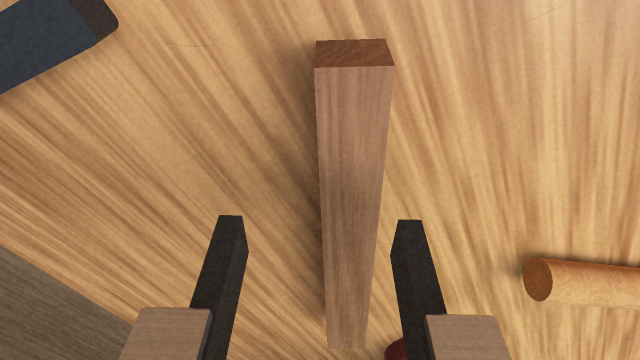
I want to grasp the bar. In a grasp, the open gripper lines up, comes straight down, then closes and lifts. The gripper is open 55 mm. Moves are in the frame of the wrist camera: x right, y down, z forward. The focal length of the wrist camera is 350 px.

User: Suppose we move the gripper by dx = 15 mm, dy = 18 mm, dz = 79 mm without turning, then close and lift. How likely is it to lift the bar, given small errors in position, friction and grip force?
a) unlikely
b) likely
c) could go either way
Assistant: b
